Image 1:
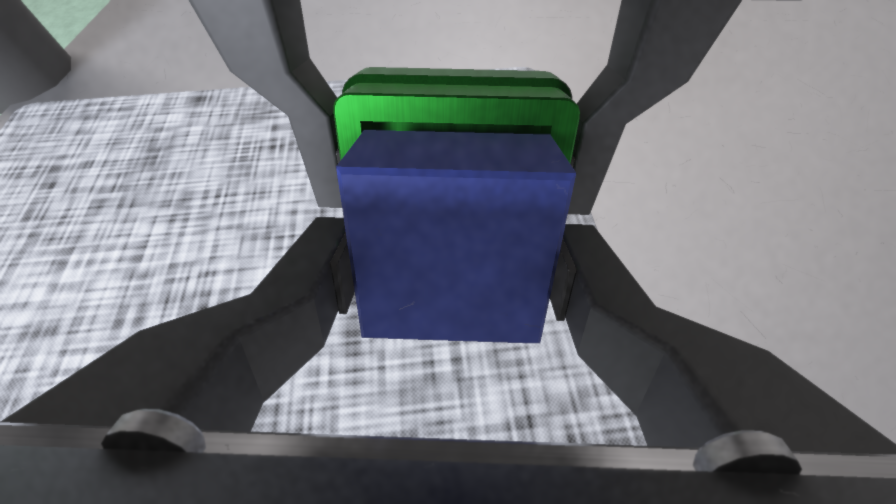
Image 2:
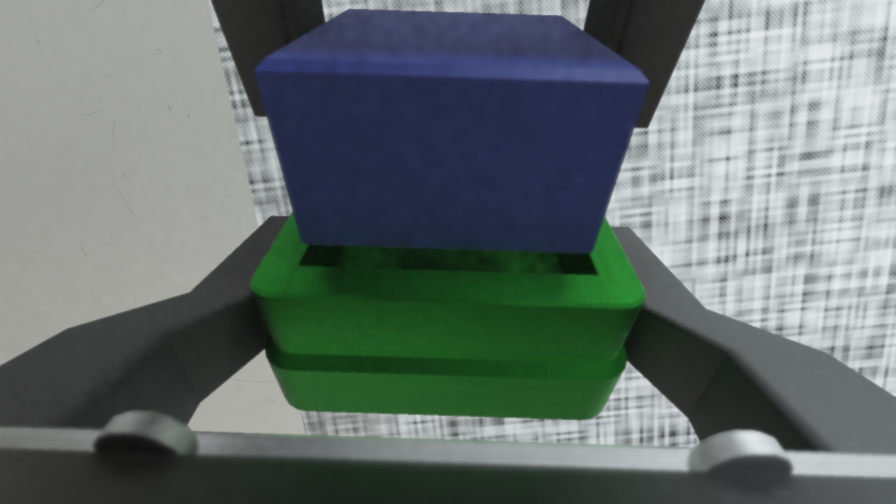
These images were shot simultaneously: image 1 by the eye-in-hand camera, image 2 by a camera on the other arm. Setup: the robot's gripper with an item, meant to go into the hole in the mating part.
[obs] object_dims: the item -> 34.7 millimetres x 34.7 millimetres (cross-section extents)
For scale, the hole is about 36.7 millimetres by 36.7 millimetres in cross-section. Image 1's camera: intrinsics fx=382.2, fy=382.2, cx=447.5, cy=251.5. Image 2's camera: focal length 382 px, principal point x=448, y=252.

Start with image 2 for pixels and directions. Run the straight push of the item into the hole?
Yes. It's lined up and straight, so push it straight in.
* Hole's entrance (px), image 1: x=453, y=209
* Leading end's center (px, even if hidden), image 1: x=454, y=213
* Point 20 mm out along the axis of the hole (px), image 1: x=451, y=261
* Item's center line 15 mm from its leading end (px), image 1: x=453, y=251
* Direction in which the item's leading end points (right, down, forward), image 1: [0.03, -0.55, 0.84]
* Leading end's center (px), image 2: x=449, y=183
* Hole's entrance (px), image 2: x=450, y=193
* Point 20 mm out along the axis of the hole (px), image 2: x=455, y=55
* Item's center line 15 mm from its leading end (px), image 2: x=452, y=81
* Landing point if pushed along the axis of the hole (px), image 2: x=449, y=194
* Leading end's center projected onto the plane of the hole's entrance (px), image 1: x=454, y=209
